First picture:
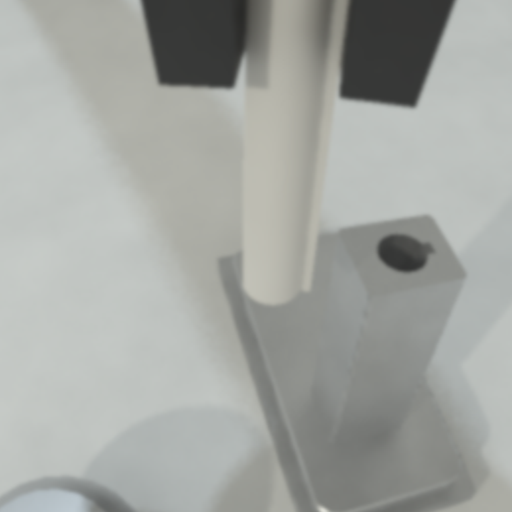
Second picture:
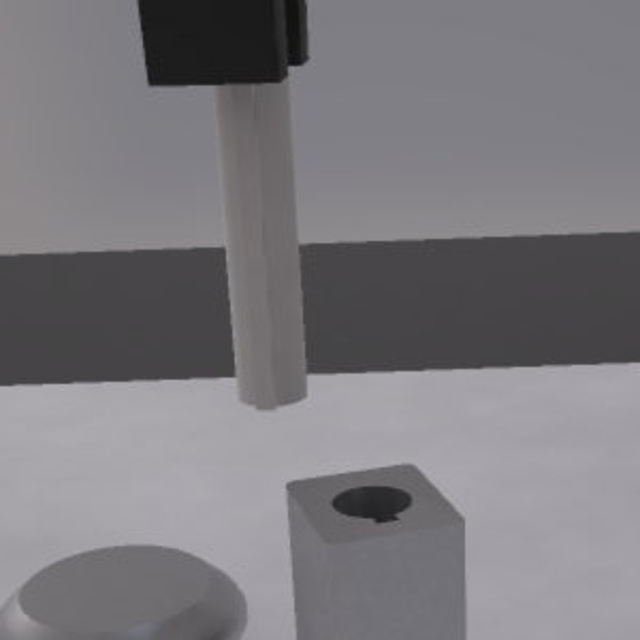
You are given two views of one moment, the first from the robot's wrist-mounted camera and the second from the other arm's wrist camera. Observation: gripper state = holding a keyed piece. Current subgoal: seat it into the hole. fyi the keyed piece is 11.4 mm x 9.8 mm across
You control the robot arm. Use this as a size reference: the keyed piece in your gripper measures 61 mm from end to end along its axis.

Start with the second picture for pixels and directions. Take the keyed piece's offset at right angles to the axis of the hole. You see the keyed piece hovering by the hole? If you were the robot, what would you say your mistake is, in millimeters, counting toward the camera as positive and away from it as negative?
-25.8 mm
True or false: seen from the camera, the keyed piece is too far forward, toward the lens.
False
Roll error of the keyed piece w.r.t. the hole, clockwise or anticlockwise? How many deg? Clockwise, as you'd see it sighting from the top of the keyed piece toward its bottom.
21.7° clockwise
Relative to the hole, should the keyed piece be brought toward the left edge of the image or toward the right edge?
It should be brought toward the right edge.
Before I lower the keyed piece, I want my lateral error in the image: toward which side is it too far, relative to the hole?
The left.
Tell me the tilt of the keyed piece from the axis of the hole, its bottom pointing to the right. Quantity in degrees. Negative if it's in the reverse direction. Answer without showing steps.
0.0
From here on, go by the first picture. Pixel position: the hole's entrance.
(402, 252)
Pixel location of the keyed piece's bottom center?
(272, 281)
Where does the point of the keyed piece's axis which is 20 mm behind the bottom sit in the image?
(277, 193)
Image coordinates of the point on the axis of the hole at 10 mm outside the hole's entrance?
(413, 215)
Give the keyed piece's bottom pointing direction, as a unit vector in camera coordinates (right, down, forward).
[-0.05, 0.55, 0.83]
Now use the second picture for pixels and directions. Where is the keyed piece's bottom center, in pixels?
(272, 395)
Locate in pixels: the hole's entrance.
(372, 501)
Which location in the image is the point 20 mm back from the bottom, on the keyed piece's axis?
(262, 254)
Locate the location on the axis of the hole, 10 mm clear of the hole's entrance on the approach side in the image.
(369, 426)
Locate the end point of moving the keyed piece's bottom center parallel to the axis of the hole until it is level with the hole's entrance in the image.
(275, 435)
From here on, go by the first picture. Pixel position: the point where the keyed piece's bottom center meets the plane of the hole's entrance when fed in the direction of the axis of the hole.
(270, 303)
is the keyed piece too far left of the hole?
yes
